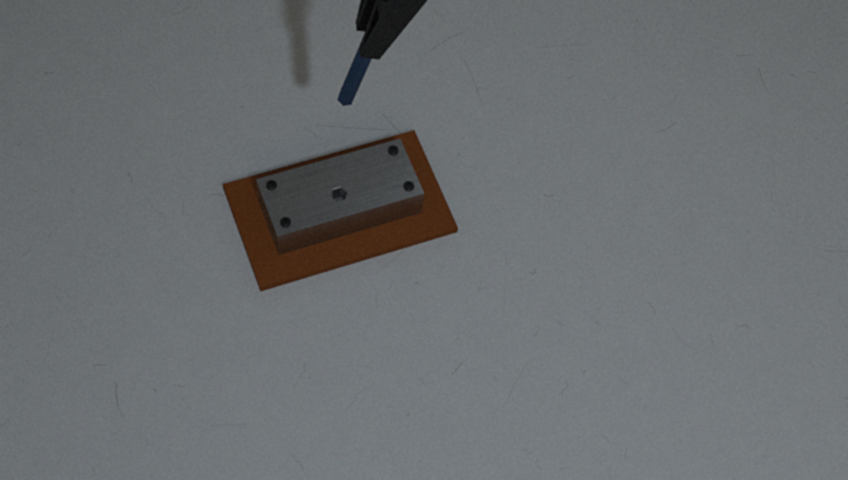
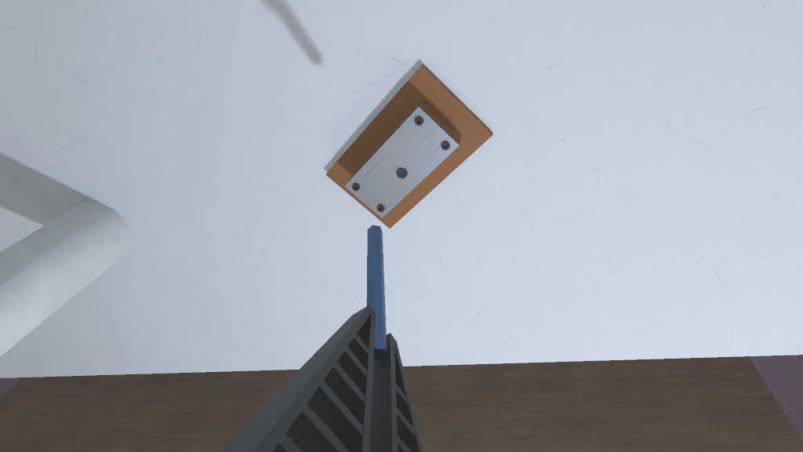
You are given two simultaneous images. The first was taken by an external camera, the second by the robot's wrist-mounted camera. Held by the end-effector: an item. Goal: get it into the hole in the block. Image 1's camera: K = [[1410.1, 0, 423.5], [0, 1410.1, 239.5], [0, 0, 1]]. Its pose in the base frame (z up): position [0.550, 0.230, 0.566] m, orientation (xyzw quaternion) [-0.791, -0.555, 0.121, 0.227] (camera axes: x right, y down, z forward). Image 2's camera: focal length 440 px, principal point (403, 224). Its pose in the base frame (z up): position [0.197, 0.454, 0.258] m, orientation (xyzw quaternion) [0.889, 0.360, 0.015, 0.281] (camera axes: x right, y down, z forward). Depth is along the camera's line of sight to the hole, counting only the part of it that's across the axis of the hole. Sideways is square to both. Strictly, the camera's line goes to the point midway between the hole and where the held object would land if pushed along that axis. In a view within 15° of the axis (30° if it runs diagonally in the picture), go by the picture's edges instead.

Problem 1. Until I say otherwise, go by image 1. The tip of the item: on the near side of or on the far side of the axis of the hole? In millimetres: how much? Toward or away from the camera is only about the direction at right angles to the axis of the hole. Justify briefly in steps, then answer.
Image 1: tip at (345, 99), hole at (339, 194)
Image 2: tip at (374, 230), hole at (401, 173)
Let g be the gap along the axis, d the offset away from image 1's camera, and s the offset to the right in image 1
s ≈ 1.9 mm
In image 1 it looks 38.9 mm out along the axis: 0.52 g + 0.85 d = 38.9
In image 2 it looks 28.8 mm out along the axis: 0.45 g - 0.57 d - 0.69 s = 28.8
Solving: g = 70.4 mm, d = 2.7 mm
So: Far side, 2.7 mm
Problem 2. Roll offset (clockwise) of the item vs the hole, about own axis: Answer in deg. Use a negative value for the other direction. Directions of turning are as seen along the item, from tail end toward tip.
+4
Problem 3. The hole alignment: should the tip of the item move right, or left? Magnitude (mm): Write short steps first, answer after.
Tip at (345, 99), hole at (339, 194)
Gap along the axis ≈ 70.5 mm
Pushed straight in, it lands at (343, 189)
Its miss has a component of 4.2 px right
Scale that way ≈ 2.21 px/mm
Offset = 4.2 / 2.21 = 1.9 mm
So: Left, 1.9 mm
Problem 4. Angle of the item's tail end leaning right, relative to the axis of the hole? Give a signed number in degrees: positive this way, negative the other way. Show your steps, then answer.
Tip at (345, 99)
30 mm back along its center line: (358, 67)
If it were straight, that would be at (346, 54)
The difference has a component of 13.1 px right
At about 2.57 px/mm, that's 13.1 / 2.57 = 5.1 mm
Its tail end leans asin(5.1 / 30) = 10° that way, so its tip points left
So: +10
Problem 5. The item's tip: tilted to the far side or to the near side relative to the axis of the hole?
Far side
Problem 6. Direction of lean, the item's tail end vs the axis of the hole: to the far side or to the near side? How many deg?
Near side, 10 degrees
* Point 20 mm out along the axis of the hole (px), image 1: (339, 170)
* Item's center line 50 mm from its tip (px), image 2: (376, 311)
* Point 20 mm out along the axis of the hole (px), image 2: (395, 187)
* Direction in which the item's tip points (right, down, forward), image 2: [-0.06, -0.58, 0.81]
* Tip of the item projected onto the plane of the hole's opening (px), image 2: (402, 168)
